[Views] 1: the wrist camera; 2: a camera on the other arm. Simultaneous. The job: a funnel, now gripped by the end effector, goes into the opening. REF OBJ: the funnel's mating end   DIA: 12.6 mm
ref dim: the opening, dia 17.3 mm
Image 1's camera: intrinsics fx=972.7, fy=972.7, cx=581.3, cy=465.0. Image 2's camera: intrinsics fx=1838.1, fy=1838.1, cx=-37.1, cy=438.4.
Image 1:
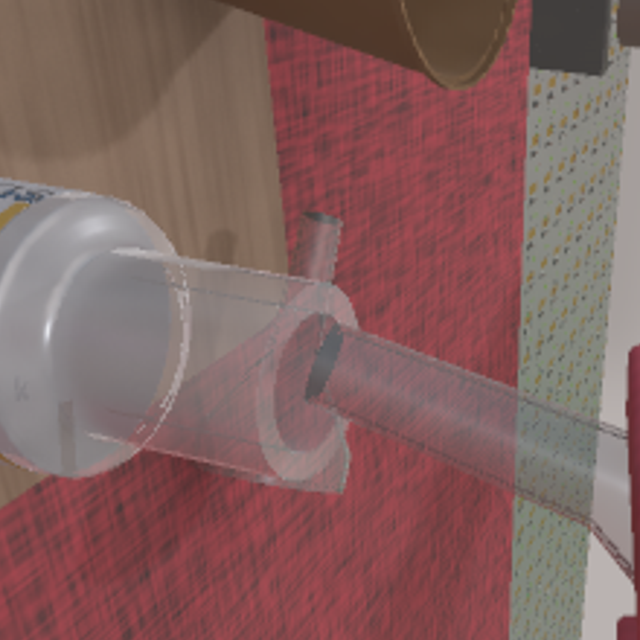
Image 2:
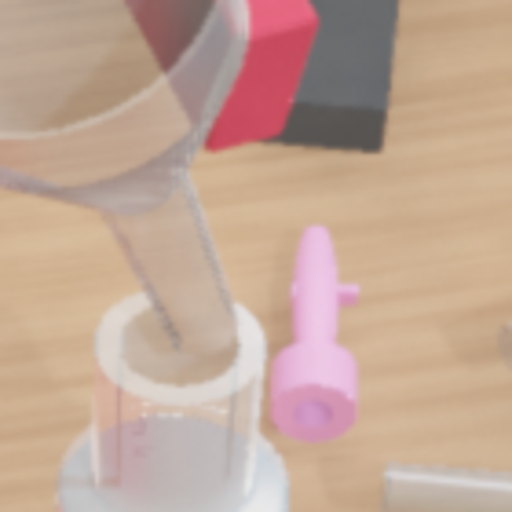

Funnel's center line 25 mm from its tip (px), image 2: (159, 226)
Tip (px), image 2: (203, 325)
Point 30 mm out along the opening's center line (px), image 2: (187, 178)
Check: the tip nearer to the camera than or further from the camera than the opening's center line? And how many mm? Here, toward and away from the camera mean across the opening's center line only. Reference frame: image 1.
3 mm nearer
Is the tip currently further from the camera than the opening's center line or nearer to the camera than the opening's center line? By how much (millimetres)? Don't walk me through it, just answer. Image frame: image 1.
3 mm nearer
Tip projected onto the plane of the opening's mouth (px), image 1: (307, 358)
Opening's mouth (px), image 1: (313, 383)
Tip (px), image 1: (322, 361)
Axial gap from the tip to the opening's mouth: 2 mm
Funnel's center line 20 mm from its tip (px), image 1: (481, 427)
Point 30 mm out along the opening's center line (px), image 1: (551, 431)
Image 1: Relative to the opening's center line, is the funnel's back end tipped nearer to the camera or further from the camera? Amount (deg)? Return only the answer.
18° further
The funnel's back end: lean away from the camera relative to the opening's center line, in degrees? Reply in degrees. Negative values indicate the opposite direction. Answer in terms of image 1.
18
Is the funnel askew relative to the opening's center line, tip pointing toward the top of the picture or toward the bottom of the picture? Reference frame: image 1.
Up
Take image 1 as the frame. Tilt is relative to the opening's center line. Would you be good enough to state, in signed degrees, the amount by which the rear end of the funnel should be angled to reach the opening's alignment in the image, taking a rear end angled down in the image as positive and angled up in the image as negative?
-11°
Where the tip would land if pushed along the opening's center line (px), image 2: (203, 335)
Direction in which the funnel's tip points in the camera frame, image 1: [-0.92, -0.38, -0.12]
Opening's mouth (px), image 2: (179, 344)
